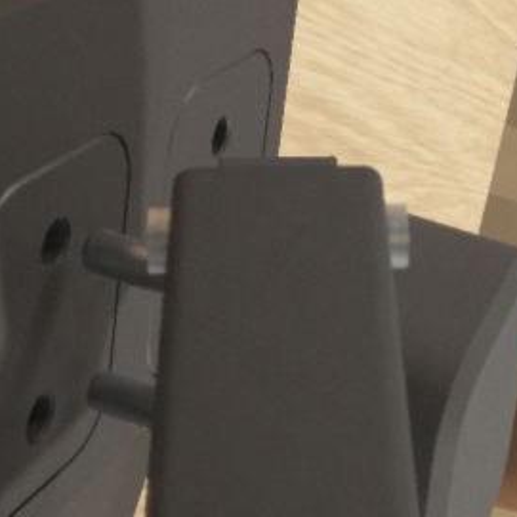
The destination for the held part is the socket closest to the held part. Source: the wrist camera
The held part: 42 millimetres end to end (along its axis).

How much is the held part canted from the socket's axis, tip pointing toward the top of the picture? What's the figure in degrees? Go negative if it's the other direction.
3

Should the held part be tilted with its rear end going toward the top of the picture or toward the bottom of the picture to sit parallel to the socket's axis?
Up

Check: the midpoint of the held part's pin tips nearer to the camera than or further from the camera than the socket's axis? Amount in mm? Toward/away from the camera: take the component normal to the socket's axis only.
Further, 4.7 mm

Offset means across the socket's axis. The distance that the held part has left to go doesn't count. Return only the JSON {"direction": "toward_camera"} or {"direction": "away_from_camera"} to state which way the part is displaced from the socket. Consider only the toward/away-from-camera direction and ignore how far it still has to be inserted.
{"direction": "away_from_camera"}

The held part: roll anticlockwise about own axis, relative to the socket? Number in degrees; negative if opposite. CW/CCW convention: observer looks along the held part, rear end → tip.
16

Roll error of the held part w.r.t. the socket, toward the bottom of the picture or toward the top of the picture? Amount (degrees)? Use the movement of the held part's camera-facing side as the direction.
Down, 16°
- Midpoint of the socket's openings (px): (48, 332)
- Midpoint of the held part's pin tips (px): (92, 320)
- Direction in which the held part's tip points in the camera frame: [-0.93, -0.26, 0.25]
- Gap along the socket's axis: 2.1 mm
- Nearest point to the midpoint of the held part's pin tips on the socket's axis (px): (66, 337)
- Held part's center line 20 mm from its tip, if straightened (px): (273, 372)
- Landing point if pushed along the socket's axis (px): (74, 315)
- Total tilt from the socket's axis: 3°
